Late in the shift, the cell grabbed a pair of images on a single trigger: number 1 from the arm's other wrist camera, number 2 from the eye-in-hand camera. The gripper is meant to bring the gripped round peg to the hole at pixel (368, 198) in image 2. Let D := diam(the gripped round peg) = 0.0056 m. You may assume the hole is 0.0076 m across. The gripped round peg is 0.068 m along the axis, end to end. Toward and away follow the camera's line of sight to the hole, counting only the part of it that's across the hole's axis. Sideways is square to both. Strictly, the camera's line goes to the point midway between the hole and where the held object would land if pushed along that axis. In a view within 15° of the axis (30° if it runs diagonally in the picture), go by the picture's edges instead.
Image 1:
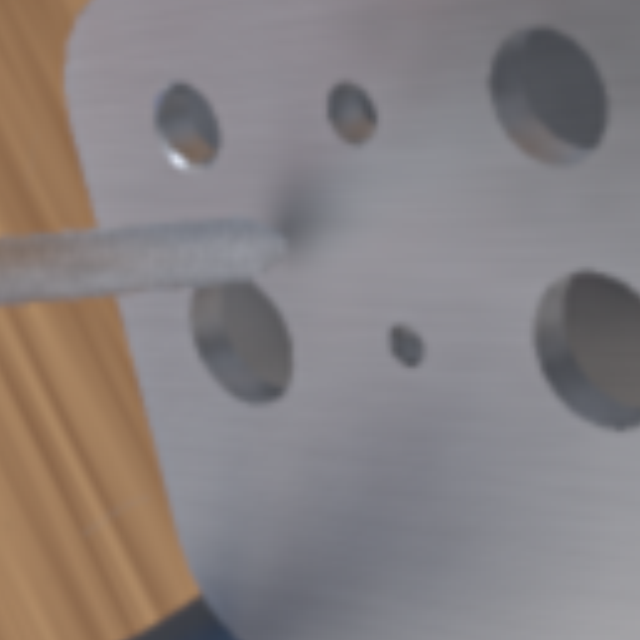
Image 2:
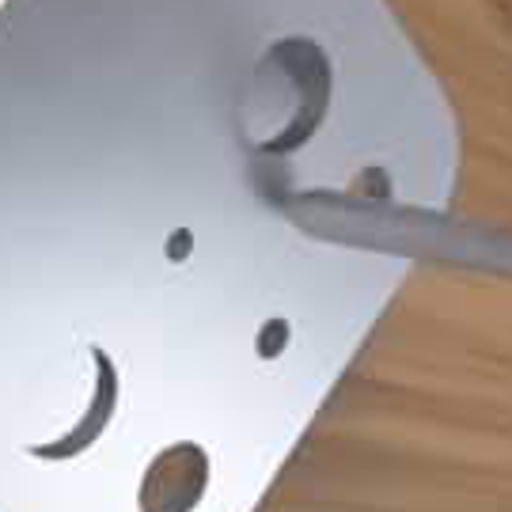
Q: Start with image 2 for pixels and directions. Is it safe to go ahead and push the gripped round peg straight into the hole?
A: No. Tilt the gripped round peg's back end 11° toward the bottom of the picture and 19° toward the viewer, pivoting on its leading end. Move the gripped round peg 4 mm toward the top of the picture and 13 mm away from the viewer. Then guide it straight in.
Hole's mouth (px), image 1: (186, 126)
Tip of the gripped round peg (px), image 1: (278, 245)
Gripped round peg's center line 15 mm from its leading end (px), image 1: (117, 261)
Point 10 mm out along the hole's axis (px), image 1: (103, 162)
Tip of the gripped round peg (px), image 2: (287, 206)
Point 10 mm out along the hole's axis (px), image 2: (432, 224)
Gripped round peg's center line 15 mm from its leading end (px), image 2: (415, 232)
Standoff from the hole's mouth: 1 mm
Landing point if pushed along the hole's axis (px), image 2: (283, 205)
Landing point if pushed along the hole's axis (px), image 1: (283, 243)
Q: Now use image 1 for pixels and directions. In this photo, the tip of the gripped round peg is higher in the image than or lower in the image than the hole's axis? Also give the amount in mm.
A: Lower, 13 mm
